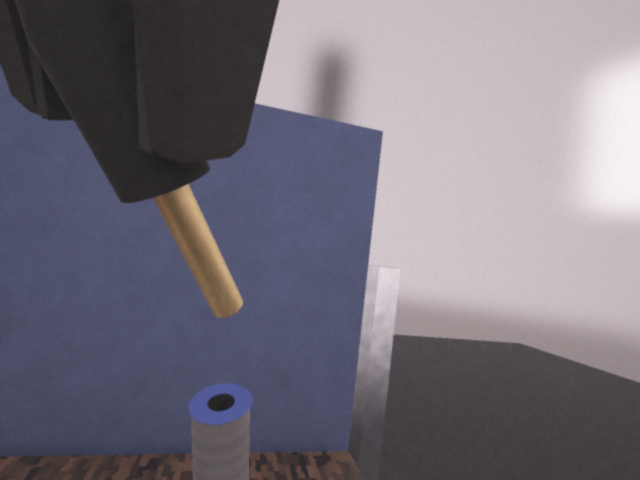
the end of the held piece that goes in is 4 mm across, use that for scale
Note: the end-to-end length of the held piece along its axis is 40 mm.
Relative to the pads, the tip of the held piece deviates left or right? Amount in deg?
right, 21 degrees
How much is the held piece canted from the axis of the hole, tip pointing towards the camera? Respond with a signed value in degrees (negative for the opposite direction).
-11
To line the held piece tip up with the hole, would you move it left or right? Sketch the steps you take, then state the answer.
Tip at [230, 310], hole at [221, 402]
Gap along the axis ≈ 18.7 mm
Pushed straight in, it lands at [229, 432]
Its miss has a component of 8.6 px right
Scale that way ≈ 6.91 px/mm
Offset = 8.6 / 6.91 = 1.2 mm
Answer: left
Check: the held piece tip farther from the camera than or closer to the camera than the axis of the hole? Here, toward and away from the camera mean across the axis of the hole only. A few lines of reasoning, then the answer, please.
Tip at [230, 310], hole at [221, 402]
Gap along the axis ≈ 18.7 mm
Pushed straight in, it lands at [229, 432]
Its miss has a component of 31.4 px closer to the camera
Scale that way ≈ 4.6 px/mm
Offset = 31.4 / 4.6 = 6.8 mm
Answer: closer
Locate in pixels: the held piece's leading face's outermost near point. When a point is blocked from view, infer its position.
[230, 316]
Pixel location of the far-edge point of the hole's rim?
[221, 393]
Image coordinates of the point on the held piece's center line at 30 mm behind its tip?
[106, 62]
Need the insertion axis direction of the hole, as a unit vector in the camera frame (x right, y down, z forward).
[-0.06, 0.98, 0.21]
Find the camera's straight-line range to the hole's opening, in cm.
6.3 cm
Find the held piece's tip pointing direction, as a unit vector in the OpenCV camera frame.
[0.26, 0.85, 0.45]
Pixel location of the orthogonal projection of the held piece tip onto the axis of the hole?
[220, 292]
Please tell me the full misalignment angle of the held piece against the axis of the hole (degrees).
24 degrees
